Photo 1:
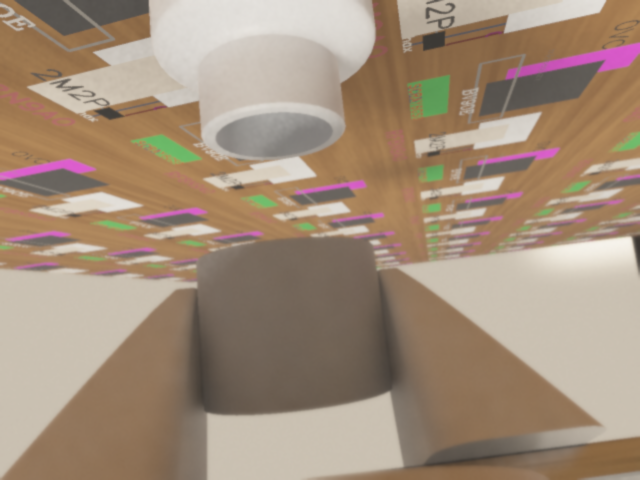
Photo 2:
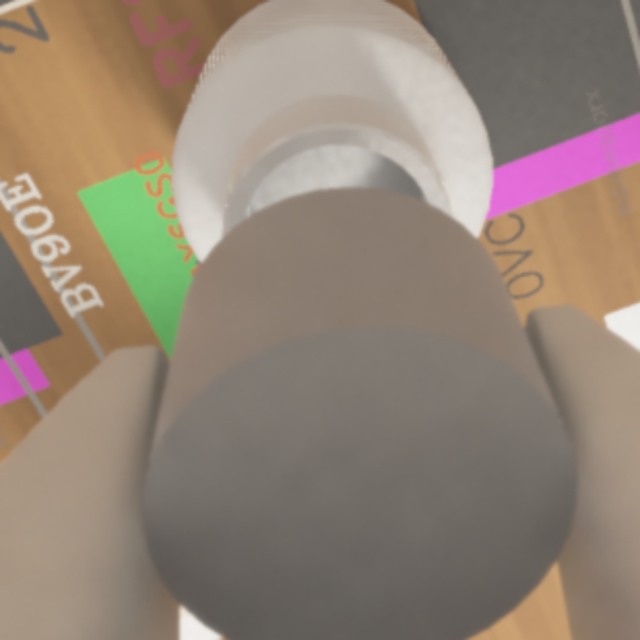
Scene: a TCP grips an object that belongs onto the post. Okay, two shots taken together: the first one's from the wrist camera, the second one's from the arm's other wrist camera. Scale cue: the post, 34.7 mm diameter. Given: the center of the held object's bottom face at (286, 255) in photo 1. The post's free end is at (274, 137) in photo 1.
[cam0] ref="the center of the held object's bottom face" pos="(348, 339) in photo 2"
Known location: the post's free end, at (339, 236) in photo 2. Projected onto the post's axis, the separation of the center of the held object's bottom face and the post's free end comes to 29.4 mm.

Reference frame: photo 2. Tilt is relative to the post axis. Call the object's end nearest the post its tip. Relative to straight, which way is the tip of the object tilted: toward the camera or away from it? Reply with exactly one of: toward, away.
toward
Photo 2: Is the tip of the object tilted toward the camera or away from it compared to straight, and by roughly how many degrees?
Toward the camera, 2°
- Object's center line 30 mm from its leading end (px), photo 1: (298, 390)
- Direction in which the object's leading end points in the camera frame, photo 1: [-0.11, -0.98, 0.19]
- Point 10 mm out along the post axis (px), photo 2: (342, 264)
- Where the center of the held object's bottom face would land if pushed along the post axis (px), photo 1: (274, 135)
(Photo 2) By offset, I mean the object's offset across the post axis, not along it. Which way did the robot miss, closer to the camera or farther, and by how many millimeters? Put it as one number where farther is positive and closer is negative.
+1 mm
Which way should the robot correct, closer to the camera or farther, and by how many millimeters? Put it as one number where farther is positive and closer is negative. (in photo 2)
-1 mm
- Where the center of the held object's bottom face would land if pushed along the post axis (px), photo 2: (340, 244)
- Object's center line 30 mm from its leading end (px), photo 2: (364, 504)
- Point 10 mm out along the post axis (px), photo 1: (278, 176)
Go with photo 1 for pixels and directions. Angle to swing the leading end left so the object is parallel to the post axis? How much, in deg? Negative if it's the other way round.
0
